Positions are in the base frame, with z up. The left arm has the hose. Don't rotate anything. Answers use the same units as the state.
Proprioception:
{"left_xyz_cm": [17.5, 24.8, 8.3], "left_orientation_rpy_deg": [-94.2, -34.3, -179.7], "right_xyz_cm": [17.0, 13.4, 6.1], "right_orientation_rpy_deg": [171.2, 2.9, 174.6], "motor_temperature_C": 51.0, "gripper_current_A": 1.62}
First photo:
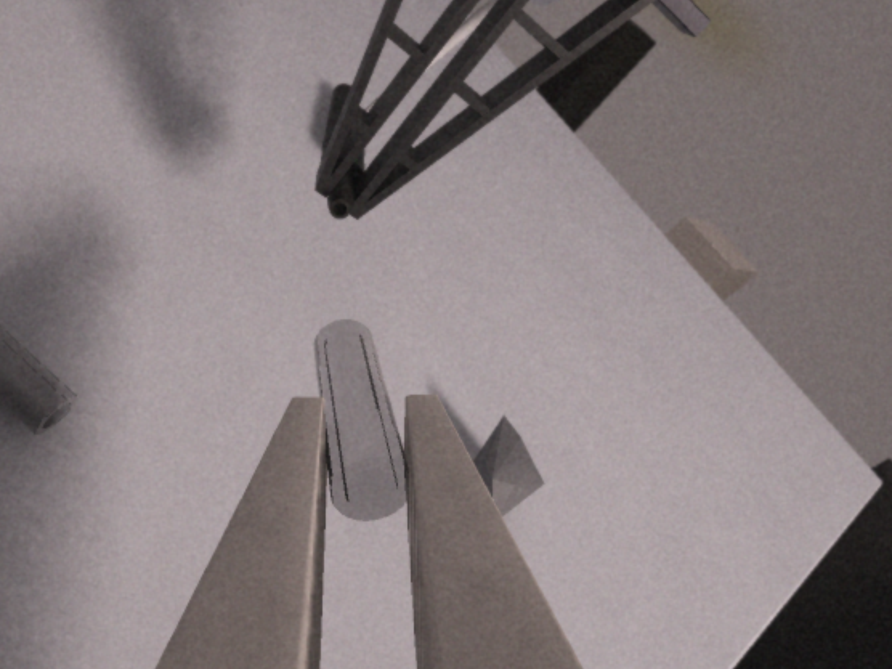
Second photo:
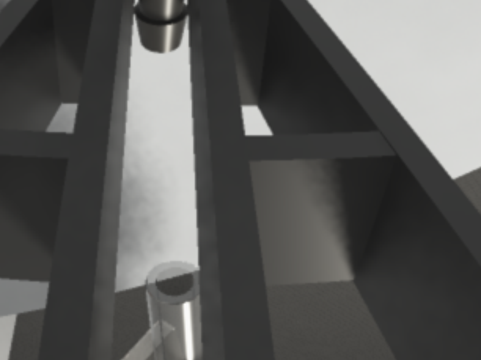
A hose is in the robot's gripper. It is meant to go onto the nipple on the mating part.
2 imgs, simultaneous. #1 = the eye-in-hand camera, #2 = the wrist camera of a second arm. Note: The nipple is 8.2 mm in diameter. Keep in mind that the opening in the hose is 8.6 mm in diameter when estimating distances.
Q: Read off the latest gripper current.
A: 1.62 A

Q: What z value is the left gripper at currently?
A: 8.3 cm
